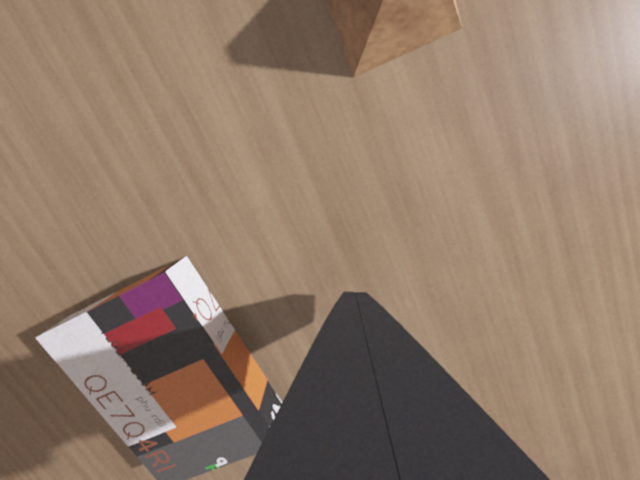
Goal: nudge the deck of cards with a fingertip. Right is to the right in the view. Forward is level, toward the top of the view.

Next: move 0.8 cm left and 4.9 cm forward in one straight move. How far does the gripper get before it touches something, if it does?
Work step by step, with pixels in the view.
Path of the gripper's tip: [354, 305] to [335, 177]
Height above the table: 1.3 cm to 1.3 cm
Nothing is in the way.
Answer: All the way

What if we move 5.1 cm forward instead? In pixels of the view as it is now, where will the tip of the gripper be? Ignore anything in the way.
[358, 171]
